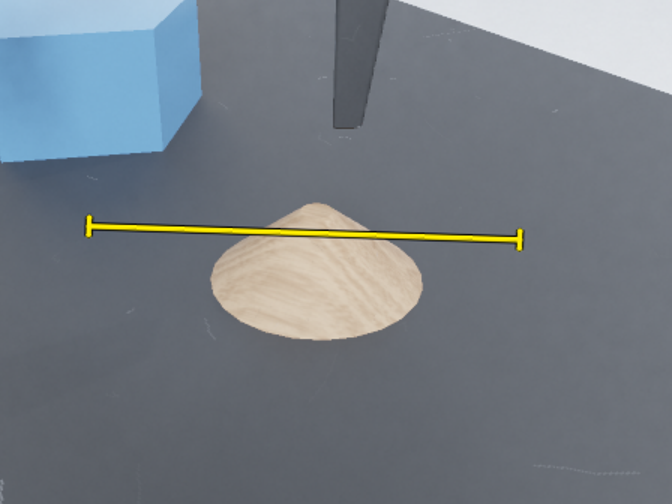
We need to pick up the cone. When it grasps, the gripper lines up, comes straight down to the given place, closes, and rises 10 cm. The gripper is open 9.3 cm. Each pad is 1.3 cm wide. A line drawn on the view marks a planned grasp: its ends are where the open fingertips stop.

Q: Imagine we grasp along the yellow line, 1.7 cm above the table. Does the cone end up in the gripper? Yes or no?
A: No
